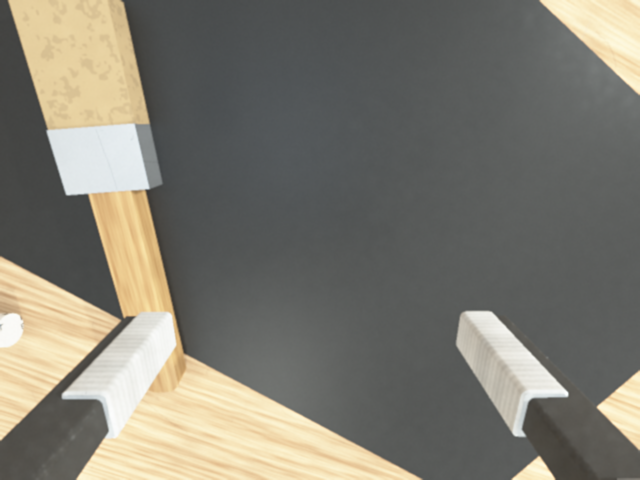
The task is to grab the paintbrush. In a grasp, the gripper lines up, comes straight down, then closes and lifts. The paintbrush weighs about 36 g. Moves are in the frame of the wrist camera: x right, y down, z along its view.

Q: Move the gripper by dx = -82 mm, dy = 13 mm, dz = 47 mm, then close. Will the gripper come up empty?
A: Yes

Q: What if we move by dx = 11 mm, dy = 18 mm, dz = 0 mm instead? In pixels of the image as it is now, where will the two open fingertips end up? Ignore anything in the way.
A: (207, 386) and (490, 385)
